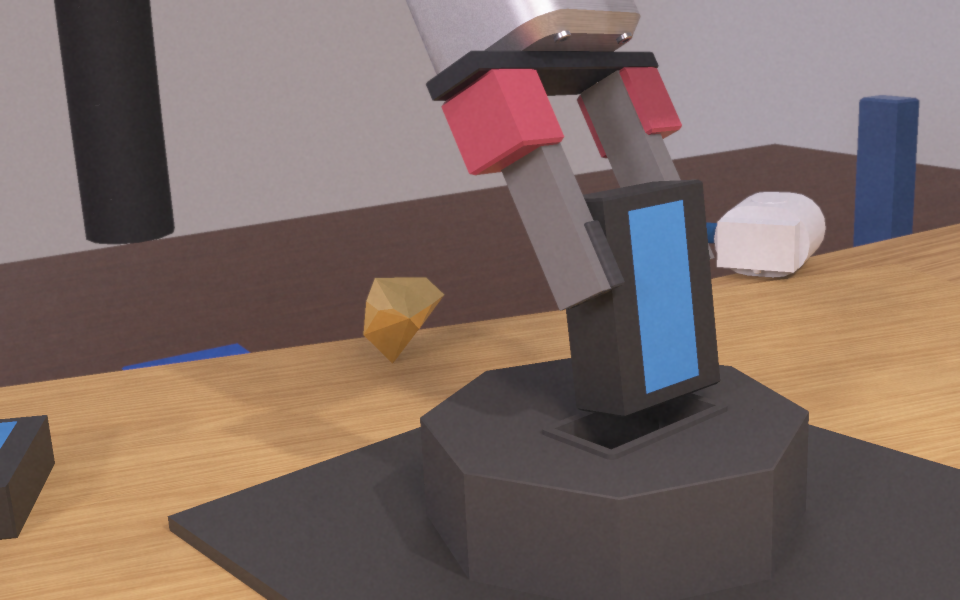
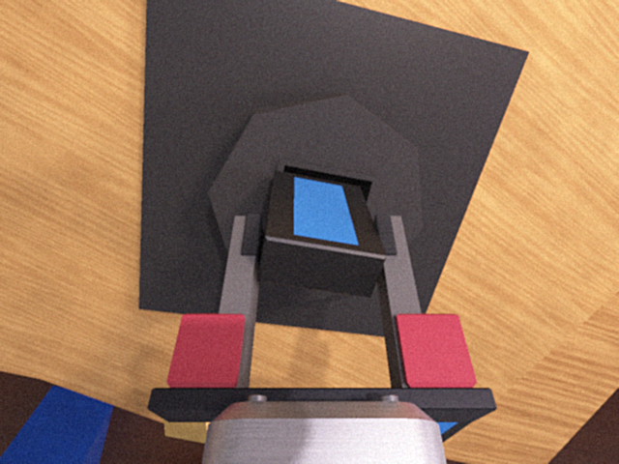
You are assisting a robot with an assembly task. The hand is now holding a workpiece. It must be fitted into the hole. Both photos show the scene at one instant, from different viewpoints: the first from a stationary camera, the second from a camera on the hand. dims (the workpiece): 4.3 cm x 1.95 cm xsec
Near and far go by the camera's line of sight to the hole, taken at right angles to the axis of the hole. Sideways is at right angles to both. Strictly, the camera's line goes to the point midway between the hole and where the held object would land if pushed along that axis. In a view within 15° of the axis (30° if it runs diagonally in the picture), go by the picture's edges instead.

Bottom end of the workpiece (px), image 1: (649, 397)
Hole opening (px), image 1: (636, 416)
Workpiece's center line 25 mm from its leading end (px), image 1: (641, 316)
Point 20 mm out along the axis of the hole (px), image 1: (635, 353)
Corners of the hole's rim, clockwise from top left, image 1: (554, 428), (658, 387), (715, 405), (611, 449)
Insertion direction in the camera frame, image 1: [0.05, 0.96, 0.27]
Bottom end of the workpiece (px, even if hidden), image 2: (313, 195)
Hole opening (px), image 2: (324, 194)
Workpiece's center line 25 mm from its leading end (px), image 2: (315, 219)
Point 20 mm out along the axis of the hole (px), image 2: (329, 207)
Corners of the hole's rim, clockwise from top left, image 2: (284, 165), (372, 181), (361, 221), (276, 207)
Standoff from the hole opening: 4.4 mm
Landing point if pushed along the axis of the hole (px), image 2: (312, 193)
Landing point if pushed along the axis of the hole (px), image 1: (650, 410)
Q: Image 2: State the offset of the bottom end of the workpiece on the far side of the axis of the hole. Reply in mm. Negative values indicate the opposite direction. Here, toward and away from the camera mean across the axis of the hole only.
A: -3.2
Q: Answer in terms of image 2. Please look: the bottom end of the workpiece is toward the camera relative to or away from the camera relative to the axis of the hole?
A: Toward
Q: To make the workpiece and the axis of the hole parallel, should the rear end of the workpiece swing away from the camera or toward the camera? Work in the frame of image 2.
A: Toward
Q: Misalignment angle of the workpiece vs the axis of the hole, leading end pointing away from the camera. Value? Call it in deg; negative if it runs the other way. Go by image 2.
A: -6.0
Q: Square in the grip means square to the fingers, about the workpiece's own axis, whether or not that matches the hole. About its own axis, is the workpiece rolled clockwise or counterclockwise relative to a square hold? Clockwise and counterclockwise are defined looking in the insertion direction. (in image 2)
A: Clockwise
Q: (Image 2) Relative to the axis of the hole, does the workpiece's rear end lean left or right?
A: Left
